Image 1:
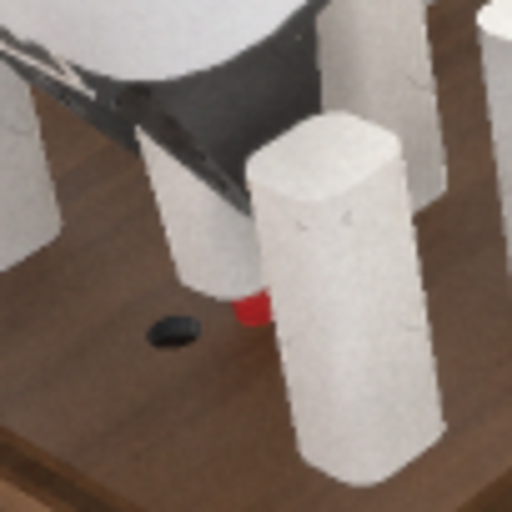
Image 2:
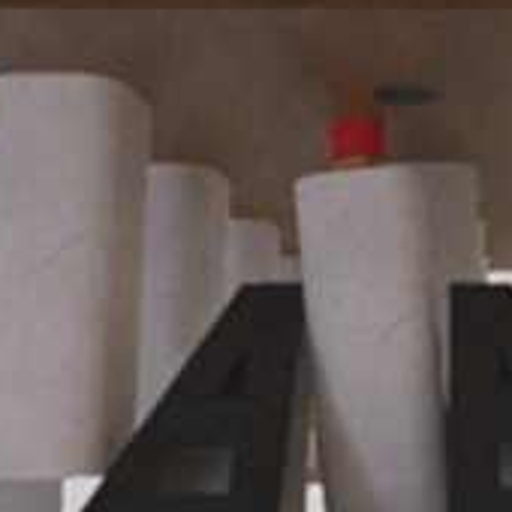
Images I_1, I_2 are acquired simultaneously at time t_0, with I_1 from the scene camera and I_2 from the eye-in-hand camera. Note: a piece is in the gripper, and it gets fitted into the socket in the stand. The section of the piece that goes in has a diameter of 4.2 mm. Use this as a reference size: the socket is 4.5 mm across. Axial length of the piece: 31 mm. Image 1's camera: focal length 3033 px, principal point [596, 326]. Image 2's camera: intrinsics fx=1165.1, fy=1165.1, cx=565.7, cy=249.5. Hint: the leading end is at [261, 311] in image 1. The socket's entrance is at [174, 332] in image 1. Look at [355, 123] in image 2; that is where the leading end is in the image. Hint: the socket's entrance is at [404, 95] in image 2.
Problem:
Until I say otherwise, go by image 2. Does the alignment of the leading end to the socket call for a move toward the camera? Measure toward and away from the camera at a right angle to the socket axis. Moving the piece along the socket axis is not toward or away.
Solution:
Yes
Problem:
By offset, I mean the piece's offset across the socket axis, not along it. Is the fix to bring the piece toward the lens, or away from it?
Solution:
Toward the lens, 6.2 mm.
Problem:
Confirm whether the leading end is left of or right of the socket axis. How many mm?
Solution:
3.5 mm left
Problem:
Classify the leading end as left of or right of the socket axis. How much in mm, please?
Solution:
3.5 mm left
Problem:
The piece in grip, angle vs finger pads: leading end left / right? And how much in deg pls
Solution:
6° left
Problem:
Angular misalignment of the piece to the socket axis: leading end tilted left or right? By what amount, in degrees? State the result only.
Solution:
6° left
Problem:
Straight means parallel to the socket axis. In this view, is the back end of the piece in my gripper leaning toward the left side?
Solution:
No
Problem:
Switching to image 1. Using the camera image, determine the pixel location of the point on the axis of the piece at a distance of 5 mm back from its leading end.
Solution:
[246, 259]
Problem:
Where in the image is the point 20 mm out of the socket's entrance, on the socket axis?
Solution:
[129, 124]
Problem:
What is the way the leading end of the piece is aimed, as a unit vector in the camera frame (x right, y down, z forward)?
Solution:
[0.17, 0.82, 0.54]
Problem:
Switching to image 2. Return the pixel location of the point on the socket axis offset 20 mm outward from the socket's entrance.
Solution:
[402, 381]
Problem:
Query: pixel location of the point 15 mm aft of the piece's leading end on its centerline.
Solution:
[374, 321]
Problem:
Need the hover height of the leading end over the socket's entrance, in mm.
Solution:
0.4
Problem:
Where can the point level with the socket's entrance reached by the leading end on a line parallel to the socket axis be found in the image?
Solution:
[355, 118]
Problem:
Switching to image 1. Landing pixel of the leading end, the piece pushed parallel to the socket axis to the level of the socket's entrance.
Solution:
[261, 314]
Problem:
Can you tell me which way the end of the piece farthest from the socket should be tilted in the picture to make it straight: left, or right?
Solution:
Right
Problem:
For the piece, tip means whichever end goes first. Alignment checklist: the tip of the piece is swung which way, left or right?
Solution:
right
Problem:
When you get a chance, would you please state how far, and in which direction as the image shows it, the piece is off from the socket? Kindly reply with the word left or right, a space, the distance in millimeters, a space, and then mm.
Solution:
right 7.1 mm
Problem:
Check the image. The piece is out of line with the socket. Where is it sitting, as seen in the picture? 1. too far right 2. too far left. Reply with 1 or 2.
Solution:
1
